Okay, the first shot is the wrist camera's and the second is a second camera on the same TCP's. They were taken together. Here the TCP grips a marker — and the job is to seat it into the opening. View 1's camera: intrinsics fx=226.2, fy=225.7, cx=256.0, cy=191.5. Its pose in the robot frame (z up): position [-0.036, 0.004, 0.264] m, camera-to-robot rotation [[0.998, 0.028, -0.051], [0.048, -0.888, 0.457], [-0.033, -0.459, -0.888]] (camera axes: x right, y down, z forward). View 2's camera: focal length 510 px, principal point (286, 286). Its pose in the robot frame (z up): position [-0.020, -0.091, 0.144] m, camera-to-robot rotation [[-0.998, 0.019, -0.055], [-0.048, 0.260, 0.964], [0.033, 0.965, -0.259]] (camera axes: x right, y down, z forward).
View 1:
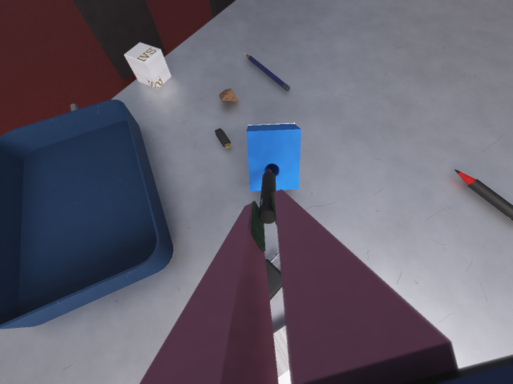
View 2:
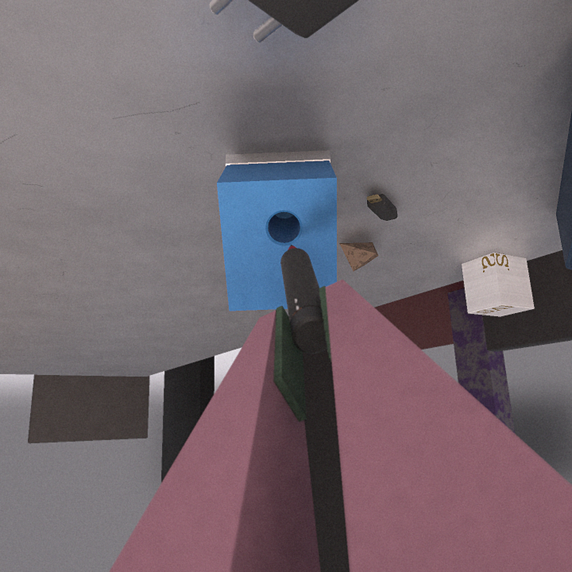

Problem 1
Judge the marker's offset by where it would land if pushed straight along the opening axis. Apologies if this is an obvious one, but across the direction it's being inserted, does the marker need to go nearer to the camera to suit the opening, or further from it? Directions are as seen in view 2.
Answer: nearer
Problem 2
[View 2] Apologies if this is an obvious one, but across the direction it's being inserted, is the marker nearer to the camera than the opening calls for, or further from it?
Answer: further
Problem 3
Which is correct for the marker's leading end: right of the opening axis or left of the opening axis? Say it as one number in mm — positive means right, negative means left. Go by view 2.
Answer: 3.5
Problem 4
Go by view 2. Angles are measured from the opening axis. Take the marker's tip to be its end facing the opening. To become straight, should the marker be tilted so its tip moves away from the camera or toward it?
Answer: It should be tilted so its tip moves toward the camera.
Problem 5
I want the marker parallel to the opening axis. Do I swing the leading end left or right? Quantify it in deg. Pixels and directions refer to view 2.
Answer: Right, 3.5 degrees
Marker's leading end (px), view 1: (269, 169)
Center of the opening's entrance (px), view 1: (271, 170)
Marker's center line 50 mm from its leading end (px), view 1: (268, 189)
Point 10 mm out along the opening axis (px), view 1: (272, 173)
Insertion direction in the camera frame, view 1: [0.00, -0.40, 0.91]
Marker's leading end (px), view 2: (291, 246)
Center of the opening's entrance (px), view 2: (284, 228)
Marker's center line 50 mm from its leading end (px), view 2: (300, 284)
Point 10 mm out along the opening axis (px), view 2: (283, 234)
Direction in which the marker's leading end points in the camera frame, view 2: [-0.06, -0.36, 0.93]
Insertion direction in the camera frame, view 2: [0.00, -0.40, 0.91]
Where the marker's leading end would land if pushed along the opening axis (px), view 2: (291, 239)
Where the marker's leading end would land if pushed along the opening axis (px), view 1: (268, 166)
